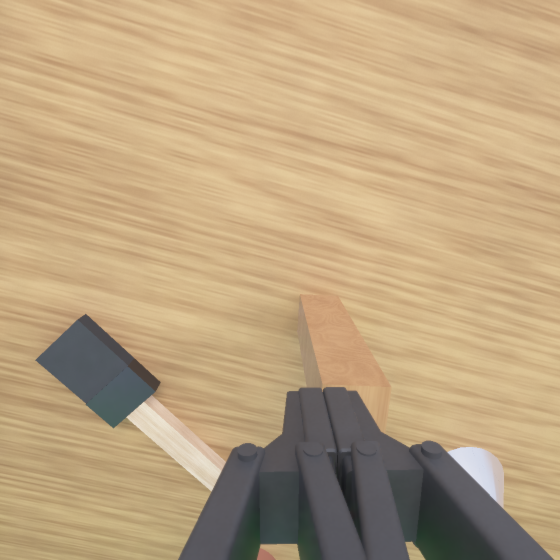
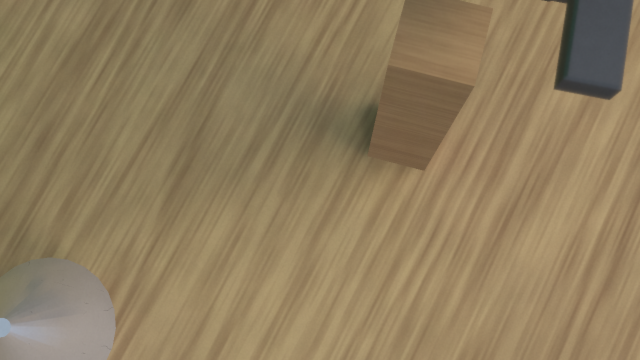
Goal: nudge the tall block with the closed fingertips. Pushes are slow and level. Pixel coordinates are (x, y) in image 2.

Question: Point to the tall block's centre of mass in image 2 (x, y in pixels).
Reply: (417, 96)
